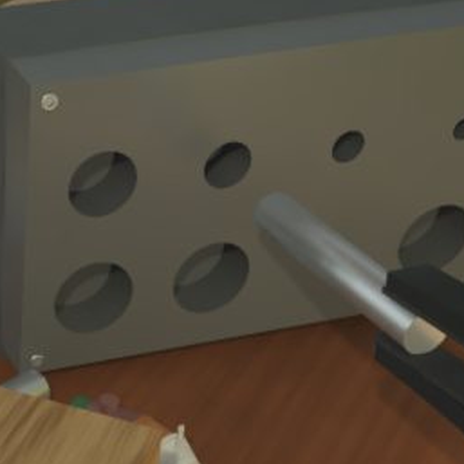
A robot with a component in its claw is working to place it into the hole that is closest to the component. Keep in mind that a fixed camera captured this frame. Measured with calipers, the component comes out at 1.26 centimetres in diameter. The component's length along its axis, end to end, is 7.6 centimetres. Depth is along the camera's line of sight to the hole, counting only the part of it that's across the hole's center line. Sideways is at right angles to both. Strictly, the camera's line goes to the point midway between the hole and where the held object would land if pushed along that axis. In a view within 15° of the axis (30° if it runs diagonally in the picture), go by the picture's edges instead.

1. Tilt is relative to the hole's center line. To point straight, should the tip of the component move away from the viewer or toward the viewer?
toward
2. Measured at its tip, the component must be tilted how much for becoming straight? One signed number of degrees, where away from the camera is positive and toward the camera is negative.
-2.4°
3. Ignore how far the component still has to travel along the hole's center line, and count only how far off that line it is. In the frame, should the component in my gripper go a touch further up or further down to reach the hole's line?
up
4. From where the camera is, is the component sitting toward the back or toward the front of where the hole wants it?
back
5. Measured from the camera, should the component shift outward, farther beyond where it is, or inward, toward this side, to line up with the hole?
Inward
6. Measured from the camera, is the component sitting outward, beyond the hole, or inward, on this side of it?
Outward
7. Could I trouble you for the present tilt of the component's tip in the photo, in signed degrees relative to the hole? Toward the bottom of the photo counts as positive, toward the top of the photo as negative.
+2.6°
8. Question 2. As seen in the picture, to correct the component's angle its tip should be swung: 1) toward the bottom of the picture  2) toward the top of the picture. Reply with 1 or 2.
2
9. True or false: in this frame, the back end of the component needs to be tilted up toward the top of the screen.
False
